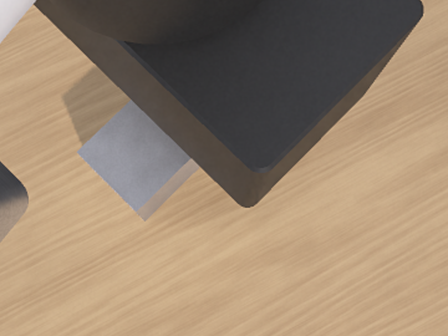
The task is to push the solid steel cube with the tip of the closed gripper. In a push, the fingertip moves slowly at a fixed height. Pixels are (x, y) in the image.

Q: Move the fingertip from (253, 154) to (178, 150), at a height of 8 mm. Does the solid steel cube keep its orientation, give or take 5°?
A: Yes
